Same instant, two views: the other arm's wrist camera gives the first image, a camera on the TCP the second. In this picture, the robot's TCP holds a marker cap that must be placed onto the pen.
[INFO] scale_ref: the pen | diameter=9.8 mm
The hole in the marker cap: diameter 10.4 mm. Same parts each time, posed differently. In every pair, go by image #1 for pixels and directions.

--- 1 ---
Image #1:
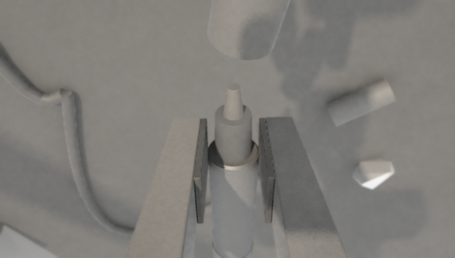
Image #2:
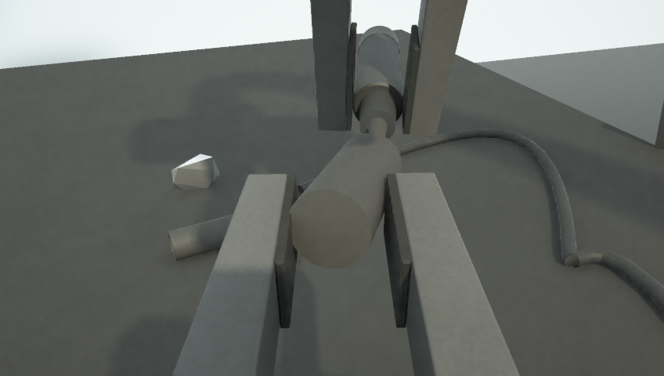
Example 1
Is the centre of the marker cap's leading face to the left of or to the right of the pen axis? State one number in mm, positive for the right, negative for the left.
+1.4

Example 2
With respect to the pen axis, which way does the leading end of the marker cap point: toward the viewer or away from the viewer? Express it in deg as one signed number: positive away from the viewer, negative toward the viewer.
+11

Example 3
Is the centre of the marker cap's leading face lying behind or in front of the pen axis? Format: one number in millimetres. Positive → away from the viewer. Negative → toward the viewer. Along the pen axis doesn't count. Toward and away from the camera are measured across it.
-1.0

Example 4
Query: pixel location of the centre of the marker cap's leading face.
(240, 37)

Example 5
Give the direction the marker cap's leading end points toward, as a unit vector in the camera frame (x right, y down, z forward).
[-0.17, 0.60, 0.78]

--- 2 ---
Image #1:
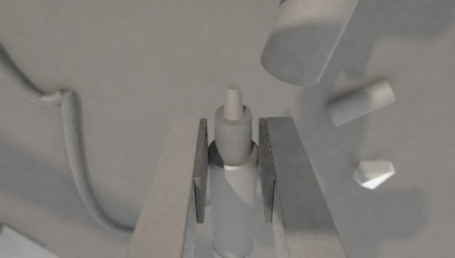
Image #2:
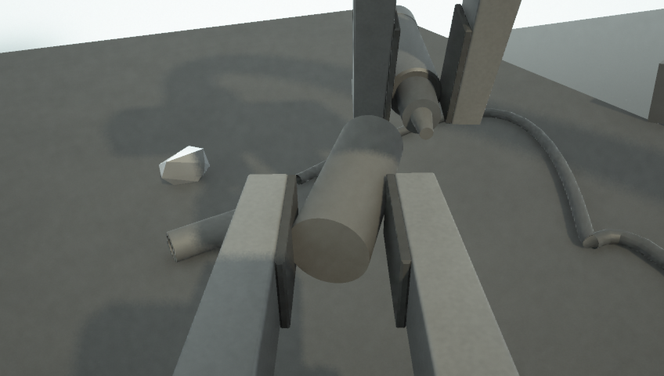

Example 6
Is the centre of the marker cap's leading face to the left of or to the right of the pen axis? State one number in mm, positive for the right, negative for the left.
+12.0

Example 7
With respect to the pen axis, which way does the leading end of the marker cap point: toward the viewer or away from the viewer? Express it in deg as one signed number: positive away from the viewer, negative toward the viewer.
-3

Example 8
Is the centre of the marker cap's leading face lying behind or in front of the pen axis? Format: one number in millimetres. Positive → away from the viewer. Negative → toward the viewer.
+1.6

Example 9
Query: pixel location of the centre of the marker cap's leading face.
(289, 69)

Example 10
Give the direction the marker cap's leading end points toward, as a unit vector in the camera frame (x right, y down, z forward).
[-0.25, 0.75, 0.61]

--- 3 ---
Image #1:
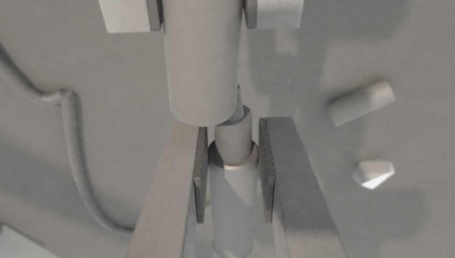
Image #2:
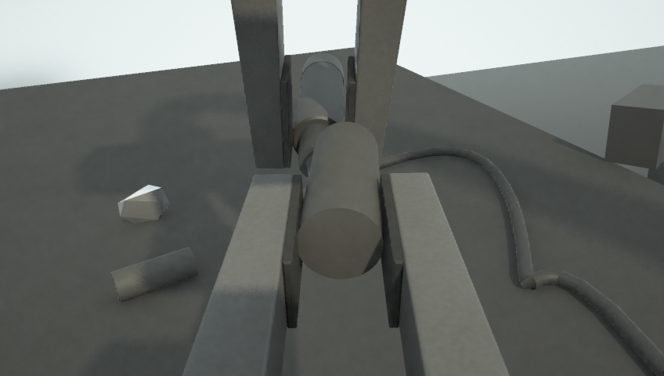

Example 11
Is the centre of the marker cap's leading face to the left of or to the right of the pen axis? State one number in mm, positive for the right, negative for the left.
-6.6

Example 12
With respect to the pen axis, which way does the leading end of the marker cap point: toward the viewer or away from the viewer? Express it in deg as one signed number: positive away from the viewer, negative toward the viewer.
+2

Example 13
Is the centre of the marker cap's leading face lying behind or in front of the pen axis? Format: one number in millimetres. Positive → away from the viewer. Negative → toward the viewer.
-7.5

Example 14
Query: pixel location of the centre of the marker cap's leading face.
(203, 105)

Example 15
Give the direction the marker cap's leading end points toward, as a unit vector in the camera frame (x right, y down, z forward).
[-0.04, 0.74, 0.67]

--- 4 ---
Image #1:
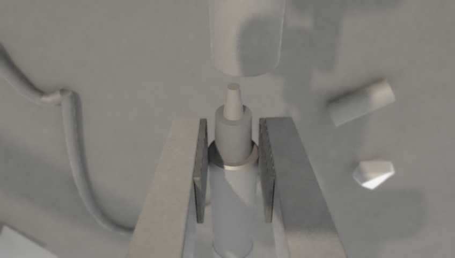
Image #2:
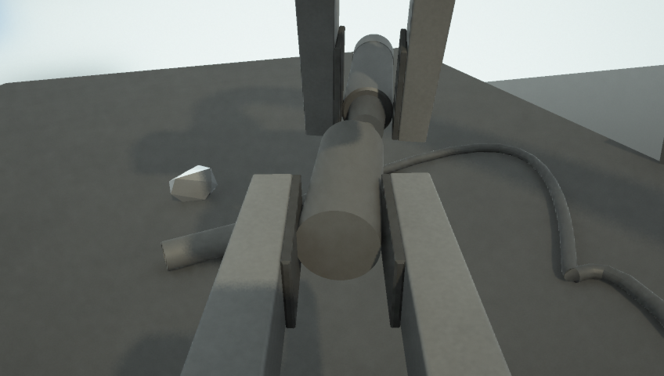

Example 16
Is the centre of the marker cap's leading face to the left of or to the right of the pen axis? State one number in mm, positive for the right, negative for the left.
+2.4

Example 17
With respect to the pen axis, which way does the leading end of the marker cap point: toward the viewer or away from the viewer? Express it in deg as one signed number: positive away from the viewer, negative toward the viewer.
0

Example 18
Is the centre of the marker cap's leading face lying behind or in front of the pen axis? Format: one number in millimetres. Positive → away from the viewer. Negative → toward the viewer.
-3.2

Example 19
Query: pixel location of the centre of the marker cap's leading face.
(245, 59)

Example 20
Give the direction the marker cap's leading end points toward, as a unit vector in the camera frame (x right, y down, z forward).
[0.01, 0.76, 0.65]

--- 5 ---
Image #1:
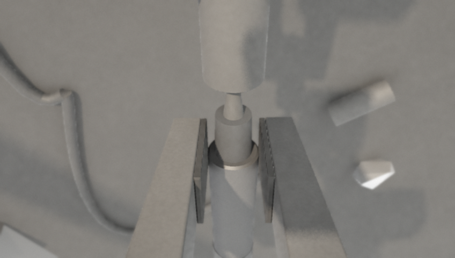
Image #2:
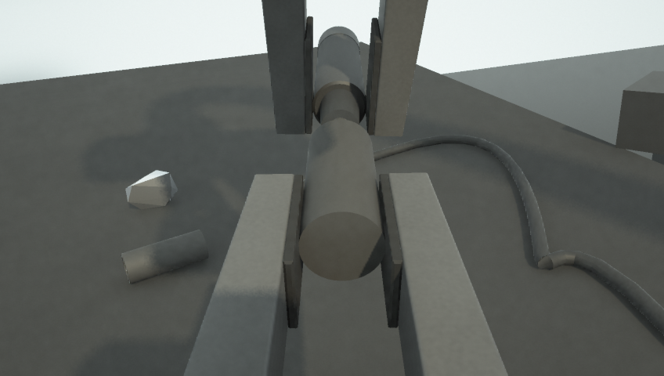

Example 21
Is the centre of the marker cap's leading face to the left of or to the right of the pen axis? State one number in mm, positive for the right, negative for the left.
0.0

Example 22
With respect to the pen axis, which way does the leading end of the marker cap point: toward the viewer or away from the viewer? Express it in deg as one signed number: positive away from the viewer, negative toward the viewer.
0

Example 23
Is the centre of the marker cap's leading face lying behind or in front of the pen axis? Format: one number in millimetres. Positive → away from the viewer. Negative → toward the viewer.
0.0

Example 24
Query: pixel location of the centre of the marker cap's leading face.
(233, 76)

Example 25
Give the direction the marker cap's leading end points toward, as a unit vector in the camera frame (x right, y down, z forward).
[0.01, 0.76, 0.65]

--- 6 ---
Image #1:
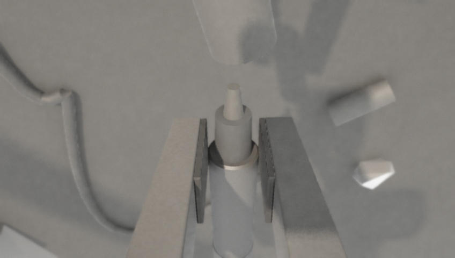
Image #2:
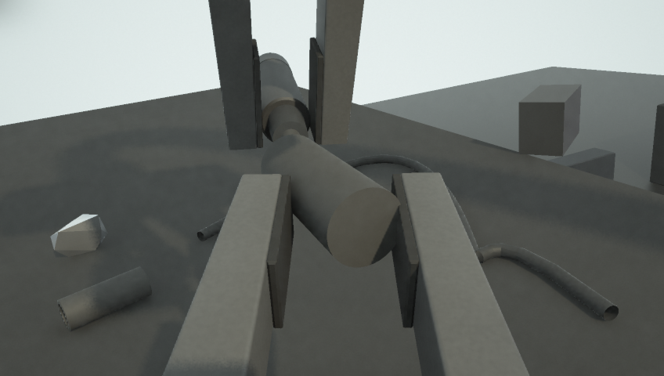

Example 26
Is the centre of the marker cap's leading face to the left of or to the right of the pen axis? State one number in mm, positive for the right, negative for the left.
+2.0

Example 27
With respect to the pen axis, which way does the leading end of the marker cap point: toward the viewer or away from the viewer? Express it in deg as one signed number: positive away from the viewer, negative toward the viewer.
+6

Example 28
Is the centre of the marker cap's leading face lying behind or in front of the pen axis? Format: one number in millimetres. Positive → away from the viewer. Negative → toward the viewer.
-1.3

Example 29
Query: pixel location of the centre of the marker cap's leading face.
(243, 44)

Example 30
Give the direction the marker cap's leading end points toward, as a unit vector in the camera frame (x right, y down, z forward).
[0.25, 0.67, 0.70]
